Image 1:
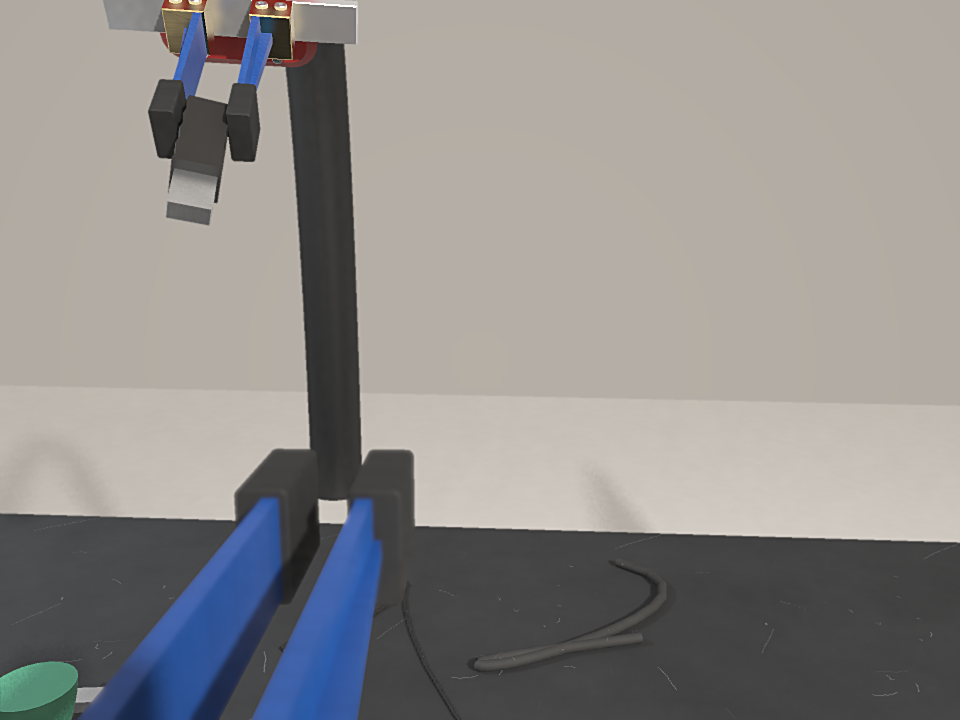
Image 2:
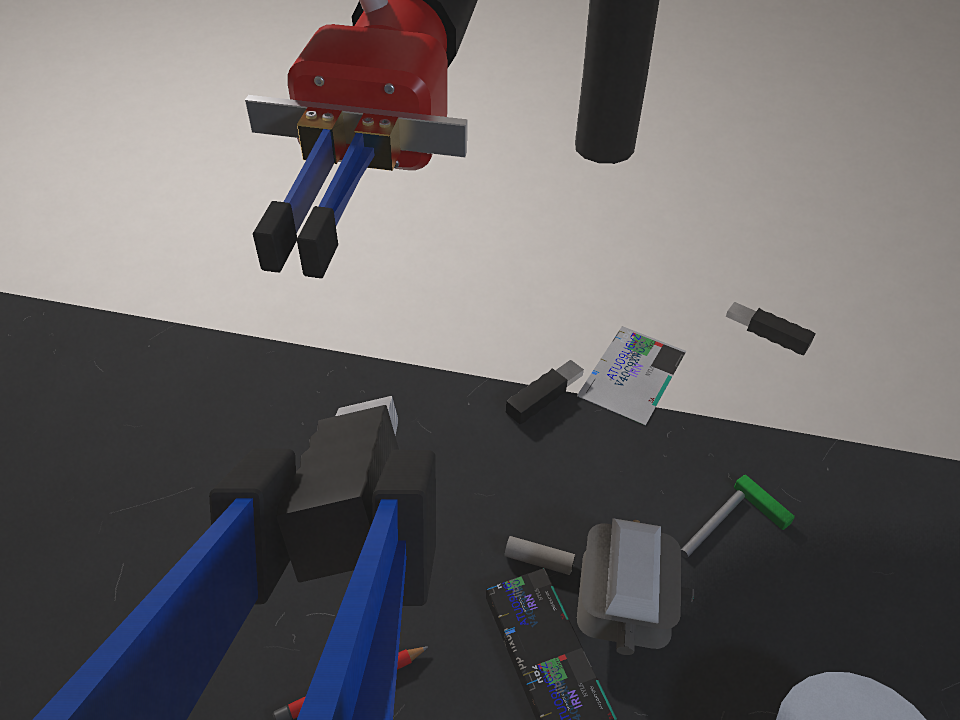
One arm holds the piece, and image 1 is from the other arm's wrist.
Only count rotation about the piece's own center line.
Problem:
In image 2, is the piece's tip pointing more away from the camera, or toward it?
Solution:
Away

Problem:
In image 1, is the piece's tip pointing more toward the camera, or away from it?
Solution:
Toward

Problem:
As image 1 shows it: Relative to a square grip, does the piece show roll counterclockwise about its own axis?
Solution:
No

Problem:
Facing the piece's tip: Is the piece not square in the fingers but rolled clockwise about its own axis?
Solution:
Yes

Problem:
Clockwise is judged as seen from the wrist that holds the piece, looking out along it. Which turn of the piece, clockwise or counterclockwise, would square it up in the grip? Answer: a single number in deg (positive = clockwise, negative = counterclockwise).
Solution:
13
